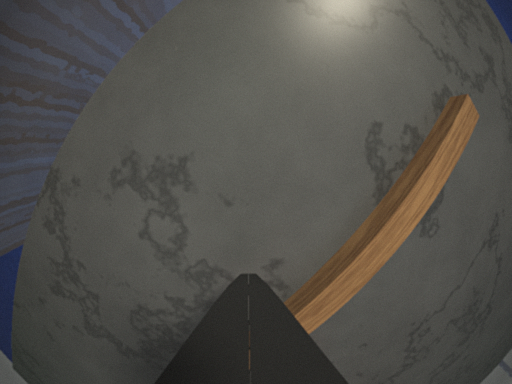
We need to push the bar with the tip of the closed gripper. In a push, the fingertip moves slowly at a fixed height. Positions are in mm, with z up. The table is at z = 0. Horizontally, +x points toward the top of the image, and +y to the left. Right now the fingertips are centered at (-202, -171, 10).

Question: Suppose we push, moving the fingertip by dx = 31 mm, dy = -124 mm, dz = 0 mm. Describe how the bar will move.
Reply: It slides along with almost no turn.
